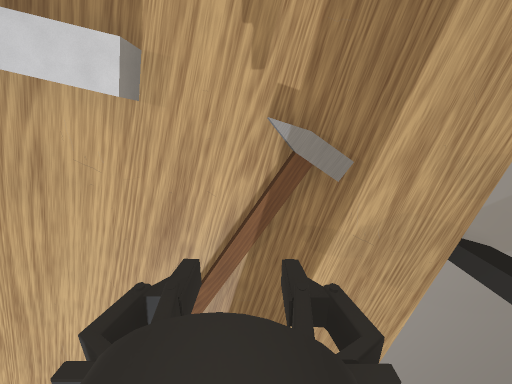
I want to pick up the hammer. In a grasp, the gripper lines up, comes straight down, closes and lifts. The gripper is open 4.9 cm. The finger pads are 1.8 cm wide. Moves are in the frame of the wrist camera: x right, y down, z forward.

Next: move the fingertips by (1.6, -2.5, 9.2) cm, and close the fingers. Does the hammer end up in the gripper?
Yes.
